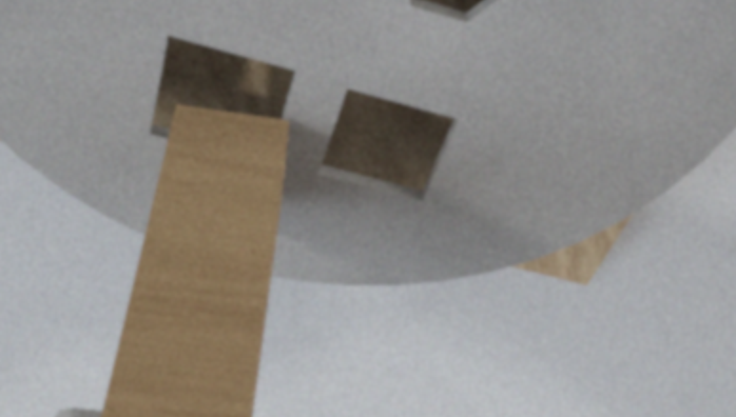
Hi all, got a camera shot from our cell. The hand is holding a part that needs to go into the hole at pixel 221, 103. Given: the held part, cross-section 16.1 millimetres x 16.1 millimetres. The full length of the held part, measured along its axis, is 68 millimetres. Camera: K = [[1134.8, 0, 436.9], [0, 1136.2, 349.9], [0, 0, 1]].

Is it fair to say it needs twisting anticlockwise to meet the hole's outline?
No
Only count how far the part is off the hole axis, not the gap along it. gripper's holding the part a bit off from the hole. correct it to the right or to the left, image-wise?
to the left
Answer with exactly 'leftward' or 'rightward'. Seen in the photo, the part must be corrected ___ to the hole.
leftward
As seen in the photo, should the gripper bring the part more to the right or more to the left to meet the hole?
It should bring it more to the left.
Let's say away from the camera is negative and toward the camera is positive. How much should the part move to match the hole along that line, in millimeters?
+8.7 mm
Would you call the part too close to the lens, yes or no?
No
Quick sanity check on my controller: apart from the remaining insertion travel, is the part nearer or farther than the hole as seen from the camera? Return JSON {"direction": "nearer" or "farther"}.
{"direction": "farther"}
